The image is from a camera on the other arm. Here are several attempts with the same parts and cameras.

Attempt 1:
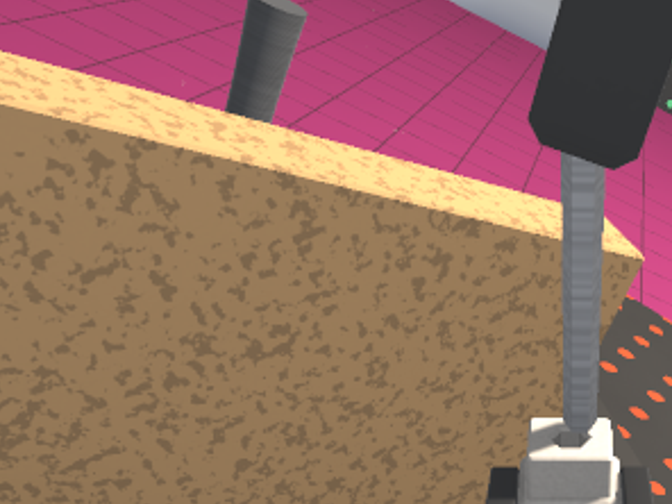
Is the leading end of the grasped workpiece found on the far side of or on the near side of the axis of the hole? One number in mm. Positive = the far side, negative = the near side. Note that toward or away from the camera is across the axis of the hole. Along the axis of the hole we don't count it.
2.7

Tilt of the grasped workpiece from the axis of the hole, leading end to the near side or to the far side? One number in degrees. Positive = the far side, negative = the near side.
20

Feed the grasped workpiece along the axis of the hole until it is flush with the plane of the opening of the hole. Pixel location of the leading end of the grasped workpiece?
(580, 426)

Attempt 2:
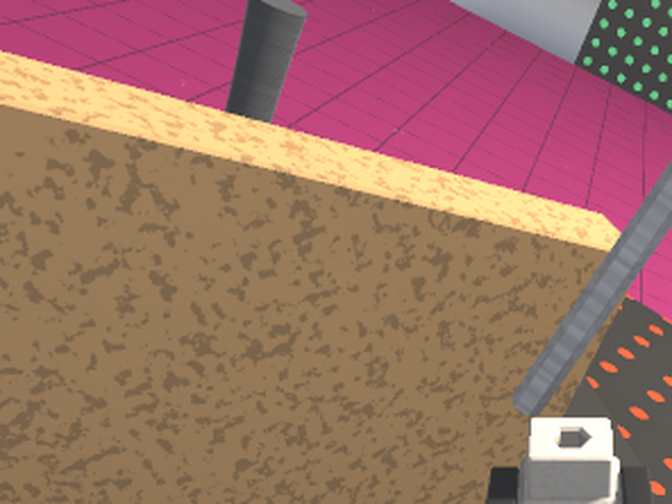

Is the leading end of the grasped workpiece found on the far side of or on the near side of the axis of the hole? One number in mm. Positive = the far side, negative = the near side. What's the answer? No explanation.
3.8

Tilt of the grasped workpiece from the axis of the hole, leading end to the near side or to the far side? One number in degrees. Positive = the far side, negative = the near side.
1

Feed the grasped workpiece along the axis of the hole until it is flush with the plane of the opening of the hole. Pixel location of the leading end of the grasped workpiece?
(524, 423)

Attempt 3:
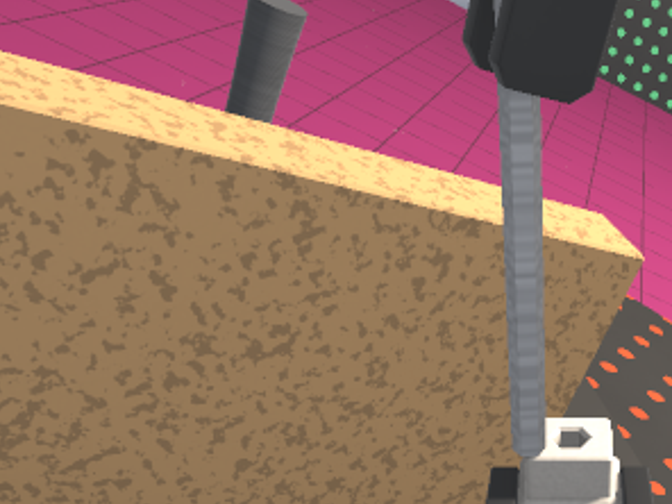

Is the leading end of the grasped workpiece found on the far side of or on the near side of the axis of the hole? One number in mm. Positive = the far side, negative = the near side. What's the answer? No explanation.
-3.4

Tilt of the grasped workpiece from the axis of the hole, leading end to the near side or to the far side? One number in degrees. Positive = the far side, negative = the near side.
-1

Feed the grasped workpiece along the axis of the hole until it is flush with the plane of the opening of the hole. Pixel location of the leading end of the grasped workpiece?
(529, 451)

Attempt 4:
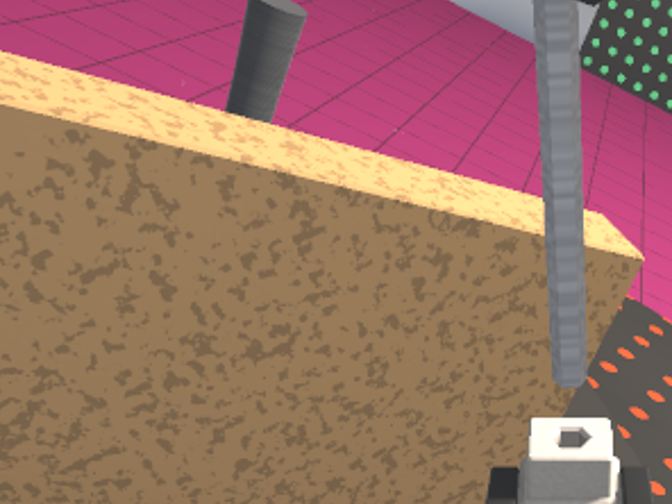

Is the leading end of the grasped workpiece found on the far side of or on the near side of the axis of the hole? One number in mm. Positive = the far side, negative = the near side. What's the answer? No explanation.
-1.4

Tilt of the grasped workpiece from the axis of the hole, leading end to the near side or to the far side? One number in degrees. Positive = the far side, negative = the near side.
3

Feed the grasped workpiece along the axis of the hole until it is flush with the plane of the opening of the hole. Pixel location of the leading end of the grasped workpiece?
(570, 442)

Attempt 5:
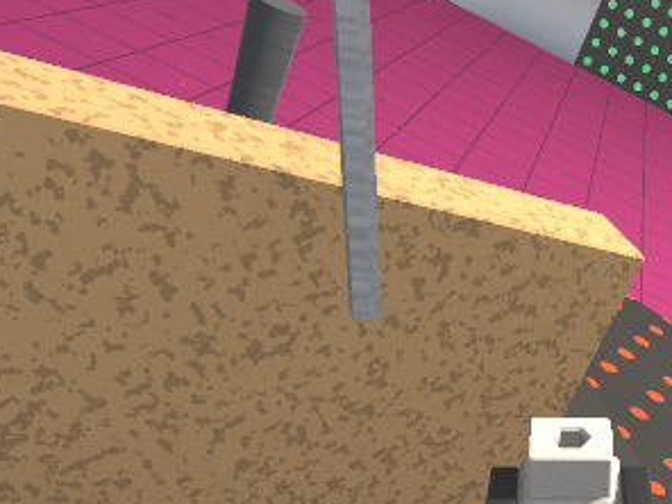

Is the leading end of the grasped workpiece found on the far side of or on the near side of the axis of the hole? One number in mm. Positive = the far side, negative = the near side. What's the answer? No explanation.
16.9

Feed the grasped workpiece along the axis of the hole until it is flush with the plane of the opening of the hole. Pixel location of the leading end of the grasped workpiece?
(375, 388)

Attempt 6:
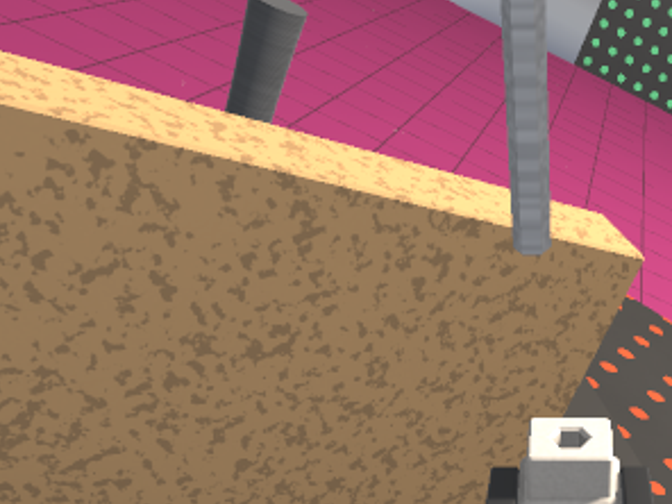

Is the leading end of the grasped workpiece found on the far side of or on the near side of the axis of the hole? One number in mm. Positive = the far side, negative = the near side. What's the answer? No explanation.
-0.5

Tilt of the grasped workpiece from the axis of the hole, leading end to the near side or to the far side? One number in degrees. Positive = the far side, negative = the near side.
5

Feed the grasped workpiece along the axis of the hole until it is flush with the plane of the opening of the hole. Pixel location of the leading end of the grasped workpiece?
(536, 439)

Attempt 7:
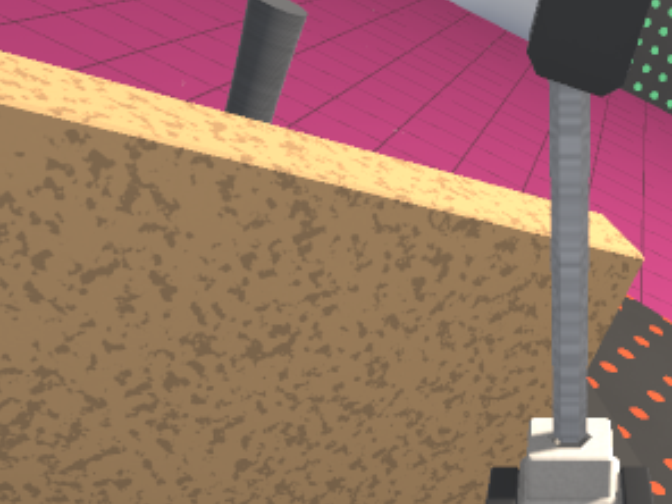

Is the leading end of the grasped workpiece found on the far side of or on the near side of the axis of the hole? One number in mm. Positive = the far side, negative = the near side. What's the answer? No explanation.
0.0

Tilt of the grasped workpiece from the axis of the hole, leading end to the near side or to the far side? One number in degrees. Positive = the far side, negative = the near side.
0

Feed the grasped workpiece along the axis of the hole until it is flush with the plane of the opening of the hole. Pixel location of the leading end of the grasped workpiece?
(569, 437)

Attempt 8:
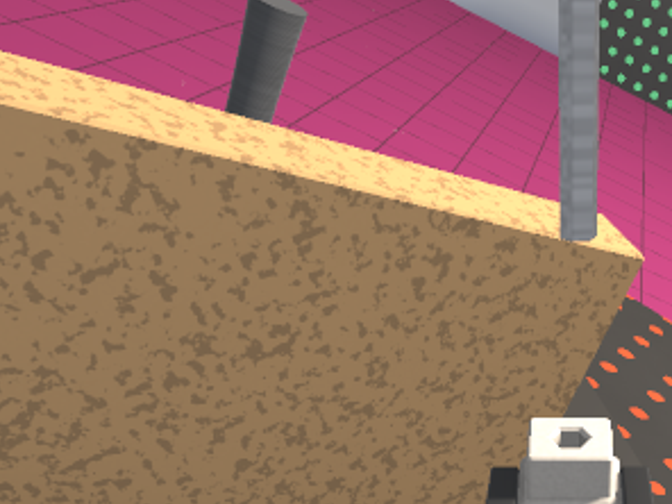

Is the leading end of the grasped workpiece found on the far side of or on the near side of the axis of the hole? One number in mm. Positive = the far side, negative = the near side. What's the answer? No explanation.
-0.8

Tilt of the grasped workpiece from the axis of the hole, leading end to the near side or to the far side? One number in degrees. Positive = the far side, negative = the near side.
-10

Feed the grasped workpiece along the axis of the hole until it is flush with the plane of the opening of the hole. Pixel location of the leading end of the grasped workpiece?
(577, 440)
